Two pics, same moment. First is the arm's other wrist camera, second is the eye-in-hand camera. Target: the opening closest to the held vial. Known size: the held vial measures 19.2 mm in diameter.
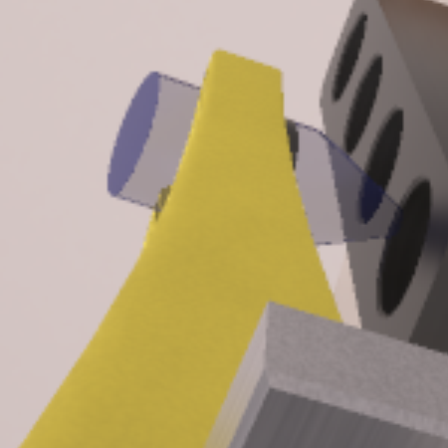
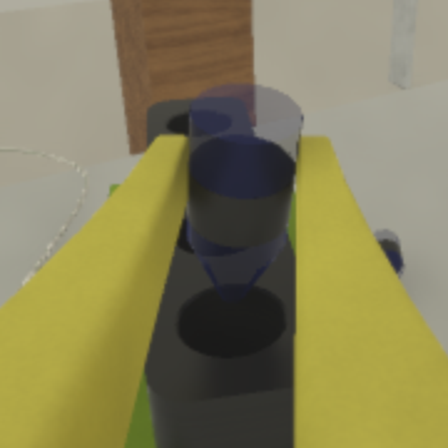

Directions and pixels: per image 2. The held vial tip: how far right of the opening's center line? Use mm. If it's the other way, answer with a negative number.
0.3

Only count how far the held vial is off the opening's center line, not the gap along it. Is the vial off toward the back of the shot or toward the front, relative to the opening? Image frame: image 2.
Toward the back

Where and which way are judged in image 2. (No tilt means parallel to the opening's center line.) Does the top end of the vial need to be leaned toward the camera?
No

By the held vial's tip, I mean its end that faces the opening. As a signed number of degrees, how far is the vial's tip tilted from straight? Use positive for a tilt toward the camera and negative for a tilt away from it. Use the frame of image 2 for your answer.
-10°
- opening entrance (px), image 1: (402, 245)
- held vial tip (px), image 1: (395, 221)
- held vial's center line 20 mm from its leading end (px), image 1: (282, 183)
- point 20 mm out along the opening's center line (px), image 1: (279, 207)
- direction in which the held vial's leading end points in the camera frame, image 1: [0.88, 0.35, 0.33]
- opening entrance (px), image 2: (231, 318)
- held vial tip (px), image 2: (232, 294)
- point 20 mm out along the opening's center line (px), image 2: (227, 233)
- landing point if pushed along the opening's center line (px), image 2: (232, 296)
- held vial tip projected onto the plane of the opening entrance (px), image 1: (399, 222)
